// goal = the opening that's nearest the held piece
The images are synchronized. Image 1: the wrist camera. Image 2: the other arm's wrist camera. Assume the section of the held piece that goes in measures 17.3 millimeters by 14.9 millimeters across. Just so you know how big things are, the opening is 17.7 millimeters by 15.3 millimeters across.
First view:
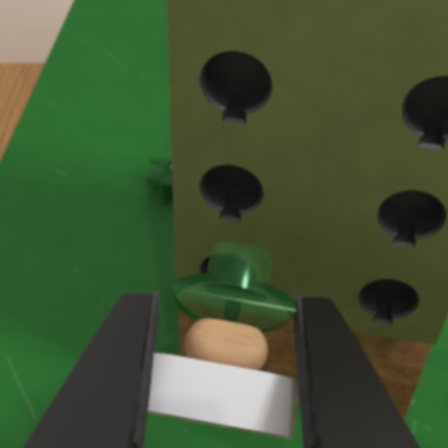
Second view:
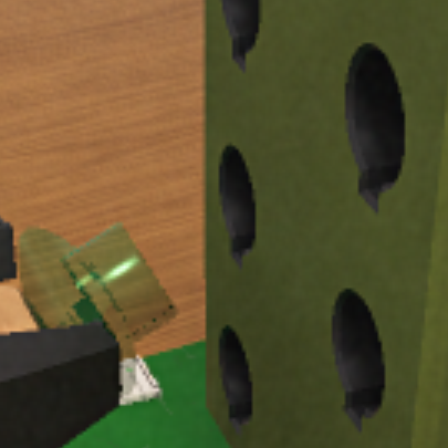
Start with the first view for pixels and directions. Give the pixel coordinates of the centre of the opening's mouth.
x=231, y=190
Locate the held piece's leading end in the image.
x=242, y=252
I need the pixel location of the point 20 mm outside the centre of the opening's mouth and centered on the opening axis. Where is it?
x=216, y=244
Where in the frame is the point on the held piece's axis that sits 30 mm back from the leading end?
x=220, y=379
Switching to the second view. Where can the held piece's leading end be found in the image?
x=148, y=264
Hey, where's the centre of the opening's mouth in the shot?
x=237, y=200
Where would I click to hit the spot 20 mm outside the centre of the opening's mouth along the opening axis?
x=110, y=218
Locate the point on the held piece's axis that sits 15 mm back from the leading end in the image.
x=62, y=318
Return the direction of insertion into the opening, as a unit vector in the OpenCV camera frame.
[0.93, -0.19, 0.31]
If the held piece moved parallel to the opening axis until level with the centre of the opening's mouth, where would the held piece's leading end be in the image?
x=249, y=248
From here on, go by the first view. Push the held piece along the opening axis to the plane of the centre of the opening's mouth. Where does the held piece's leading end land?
x=252, y=208
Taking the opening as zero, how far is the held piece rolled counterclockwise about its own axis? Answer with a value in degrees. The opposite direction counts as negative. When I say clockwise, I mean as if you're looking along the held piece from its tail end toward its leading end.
-5
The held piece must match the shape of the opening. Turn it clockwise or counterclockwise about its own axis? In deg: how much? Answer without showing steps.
counterclockwise, 5°
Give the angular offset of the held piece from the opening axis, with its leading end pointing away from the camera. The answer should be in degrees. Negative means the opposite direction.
-27
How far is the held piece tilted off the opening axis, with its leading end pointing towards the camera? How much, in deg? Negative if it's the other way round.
27
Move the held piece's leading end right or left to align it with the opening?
left
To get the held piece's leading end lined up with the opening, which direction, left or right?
left
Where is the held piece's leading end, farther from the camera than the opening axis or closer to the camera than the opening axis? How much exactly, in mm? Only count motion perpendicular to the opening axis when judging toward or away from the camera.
farther, 4.4 mm
